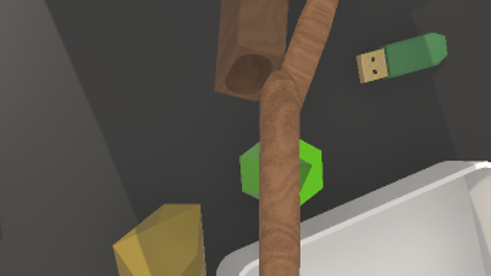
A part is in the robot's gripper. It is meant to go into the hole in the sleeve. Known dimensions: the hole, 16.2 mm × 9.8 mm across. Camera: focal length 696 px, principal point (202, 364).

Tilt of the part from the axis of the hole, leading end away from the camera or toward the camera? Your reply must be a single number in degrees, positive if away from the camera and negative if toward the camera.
-5
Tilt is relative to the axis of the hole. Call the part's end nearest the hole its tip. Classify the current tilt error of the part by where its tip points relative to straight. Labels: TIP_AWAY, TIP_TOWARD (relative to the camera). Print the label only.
TIP_TOWARD
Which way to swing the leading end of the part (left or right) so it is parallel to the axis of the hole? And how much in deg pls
3° right
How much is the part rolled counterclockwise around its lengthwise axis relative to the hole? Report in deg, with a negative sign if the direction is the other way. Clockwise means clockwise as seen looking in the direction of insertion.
15
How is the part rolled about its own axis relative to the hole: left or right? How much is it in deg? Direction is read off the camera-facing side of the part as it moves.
15° left
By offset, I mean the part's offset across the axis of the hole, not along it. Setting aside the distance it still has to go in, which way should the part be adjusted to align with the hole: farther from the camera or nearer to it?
Farther
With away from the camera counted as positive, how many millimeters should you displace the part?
5.6 mm
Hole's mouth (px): (248, 75)
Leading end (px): (279, 81)
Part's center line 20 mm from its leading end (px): (279, 161)
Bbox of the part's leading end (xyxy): [267, 70, 291, 91]
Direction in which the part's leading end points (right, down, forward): [0.02, -0.99, 0.14]
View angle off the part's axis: 60°
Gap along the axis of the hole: 0.53 cm
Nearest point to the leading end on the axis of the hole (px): (246, 94)
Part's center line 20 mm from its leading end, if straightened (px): (274, 157)
